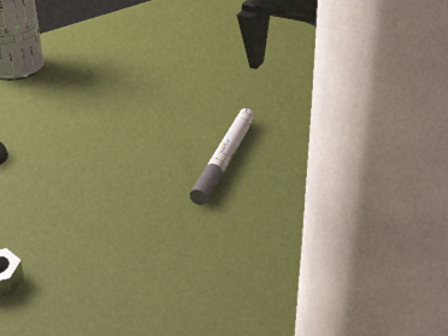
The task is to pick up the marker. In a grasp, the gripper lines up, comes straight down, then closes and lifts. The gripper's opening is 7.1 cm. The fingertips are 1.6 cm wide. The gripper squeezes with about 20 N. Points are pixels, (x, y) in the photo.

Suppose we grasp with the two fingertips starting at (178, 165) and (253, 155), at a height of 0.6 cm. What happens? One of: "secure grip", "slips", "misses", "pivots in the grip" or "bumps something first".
secure grip
